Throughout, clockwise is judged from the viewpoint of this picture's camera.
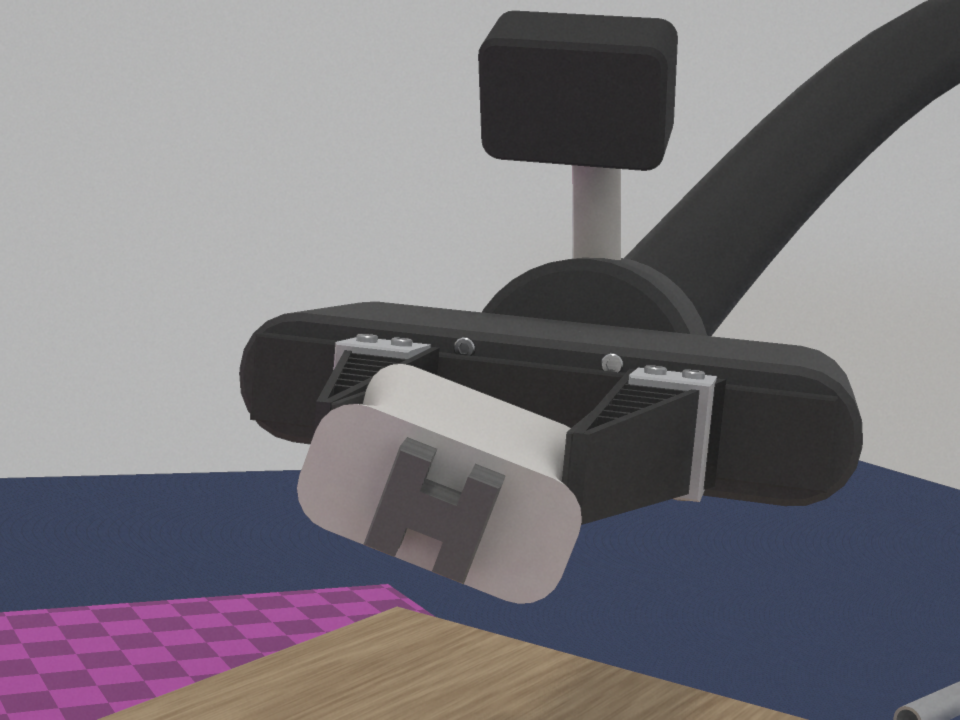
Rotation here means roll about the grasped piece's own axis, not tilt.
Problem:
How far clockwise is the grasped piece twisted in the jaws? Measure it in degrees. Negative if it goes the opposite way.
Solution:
16
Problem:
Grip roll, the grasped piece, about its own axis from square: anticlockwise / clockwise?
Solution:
clockwise
